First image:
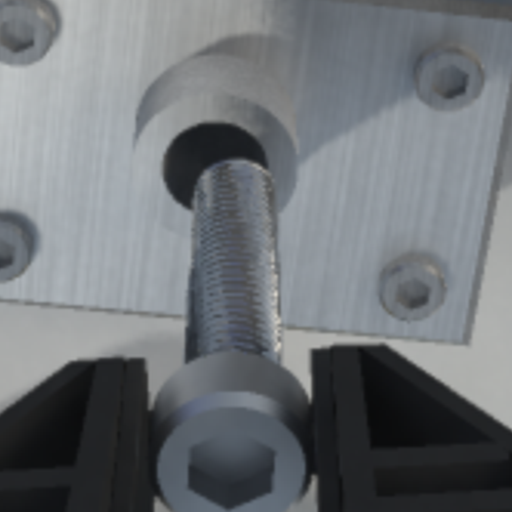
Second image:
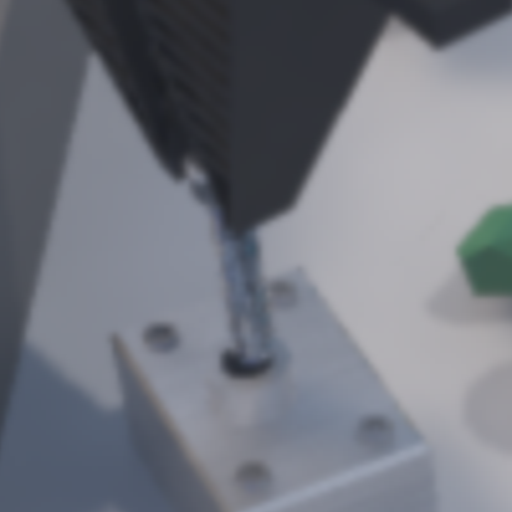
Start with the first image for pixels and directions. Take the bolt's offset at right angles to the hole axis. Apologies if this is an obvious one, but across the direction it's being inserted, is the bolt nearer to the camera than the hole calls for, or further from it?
further

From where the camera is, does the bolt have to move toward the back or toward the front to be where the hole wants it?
front

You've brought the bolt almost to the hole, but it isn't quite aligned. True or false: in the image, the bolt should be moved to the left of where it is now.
True

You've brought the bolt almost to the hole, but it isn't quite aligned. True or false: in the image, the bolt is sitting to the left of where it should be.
False
